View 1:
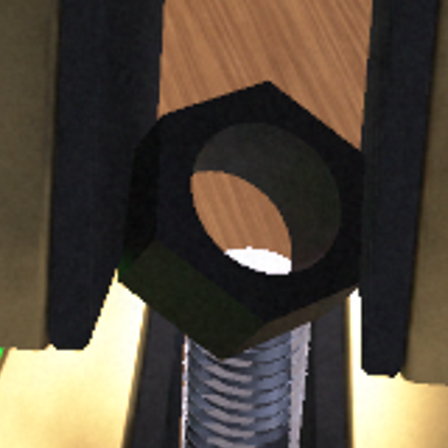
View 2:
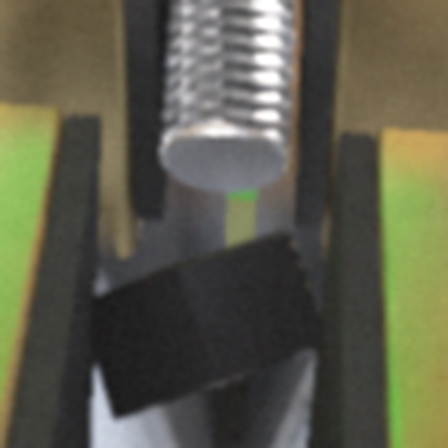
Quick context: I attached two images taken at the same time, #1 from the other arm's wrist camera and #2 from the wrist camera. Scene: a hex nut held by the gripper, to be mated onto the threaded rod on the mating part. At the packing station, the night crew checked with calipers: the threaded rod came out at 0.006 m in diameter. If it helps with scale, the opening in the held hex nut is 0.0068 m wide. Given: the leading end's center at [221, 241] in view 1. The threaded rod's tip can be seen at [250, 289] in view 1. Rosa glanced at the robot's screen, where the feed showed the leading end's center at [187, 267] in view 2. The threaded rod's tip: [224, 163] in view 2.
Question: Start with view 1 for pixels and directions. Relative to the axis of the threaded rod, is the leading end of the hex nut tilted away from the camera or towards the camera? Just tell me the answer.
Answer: Away

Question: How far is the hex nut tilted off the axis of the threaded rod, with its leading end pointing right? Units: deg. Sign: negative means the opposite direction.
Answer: -21

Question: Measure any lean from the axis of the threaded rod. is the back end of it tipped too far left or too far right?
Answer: right

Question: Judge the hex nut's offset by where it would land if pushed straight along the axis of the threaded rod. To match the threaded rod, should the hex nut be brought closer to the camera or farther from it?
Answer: Farther
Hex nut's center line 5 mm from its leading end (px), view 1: [266, 197]
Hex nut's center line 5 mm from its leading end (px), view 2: [224, 379]
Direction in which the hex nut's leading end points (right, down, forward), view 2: [-0.33, -0.90, 0.29]
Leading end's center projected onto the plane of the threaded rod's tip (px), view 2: [193, 179]
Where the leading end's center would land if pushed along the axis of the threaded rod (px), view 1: [217, 312]

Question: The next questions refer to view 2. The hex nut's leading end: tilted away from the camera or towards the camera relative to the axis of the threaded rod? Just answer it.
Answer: Towards

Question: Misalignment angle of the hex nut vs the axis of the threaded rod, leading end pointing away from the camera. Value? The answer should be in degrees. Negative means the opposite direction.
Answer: -21
